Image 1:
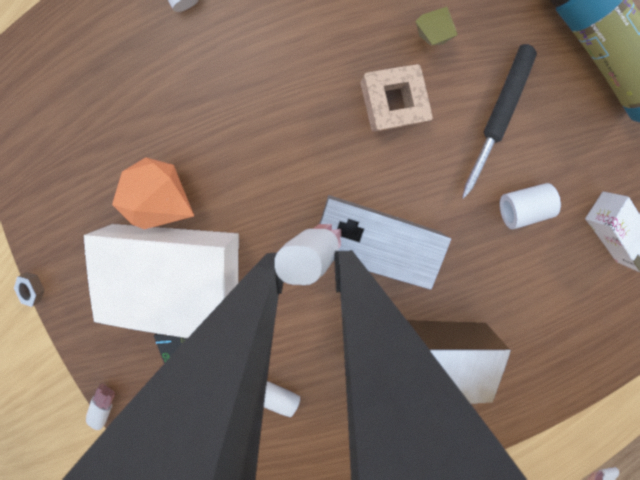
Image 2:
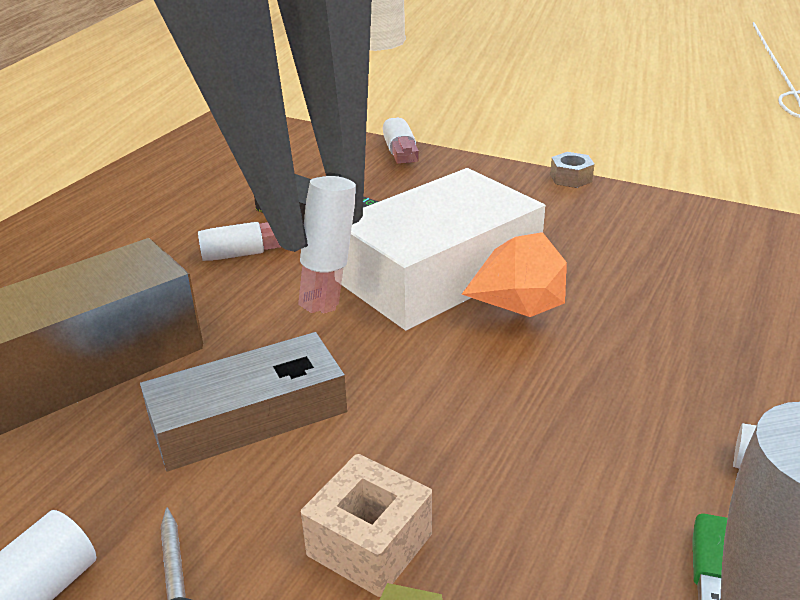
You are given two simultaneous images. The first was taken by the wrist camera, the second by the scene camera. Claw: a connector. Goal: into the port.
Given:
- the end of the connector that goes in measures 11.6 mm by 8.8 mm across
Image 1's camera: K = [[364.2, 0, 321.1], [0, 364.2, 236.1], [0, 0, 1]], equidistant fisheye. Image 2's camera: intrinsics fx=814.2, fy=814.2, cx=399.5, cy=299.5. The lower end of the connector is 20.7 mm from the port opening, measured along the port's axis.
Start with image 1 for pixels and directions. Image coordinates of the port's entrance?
(349, 231)
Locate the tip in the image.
(326, 237)
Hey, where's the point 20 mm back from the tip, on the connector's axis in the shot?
(314, 248)
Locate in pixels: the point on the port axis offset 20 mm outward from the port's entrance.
(353, 242)
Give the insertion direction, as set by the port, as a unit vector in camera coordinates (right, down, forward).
[0.00, -0.22, 0.98]
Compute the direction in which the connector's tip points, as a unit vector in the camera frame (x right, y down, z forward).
[0.21, -0.19, 0.96]
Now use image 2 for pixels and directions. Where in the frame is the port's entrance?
(293, 367)
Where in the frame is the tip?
(318, 305)
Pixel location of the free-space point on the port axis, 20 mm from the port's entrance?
(287, 317)
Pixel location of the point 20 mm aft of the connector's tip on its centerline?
(325, 249)
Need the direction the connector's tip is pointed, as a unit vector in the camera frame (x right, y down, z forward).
[-0.15, 0.88, 0.45]
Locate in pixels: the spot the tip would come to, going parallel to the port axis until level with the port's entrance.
(323, 355)
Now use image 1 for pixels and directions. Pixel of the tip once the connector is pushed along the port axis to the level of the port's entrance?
(325, 227)
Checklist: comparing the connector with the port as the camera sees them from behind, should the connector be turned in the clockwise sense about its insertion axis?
Yes
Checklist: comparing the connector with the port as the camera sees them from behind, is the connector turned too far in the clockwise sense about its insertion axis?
No
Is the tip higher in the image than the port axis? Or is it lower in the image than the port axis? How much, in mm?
2 mm higher
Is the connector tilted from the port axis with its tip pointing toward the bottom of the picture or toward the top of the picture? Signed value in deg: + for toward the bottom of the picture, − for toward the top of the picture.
+1
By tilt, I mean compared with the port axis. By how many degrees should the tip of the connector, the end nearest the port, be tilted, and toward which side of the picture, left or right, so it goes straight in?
12° to the left
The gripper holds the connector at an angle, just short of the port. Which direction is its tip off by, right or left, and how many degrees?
Right, 12 degrees
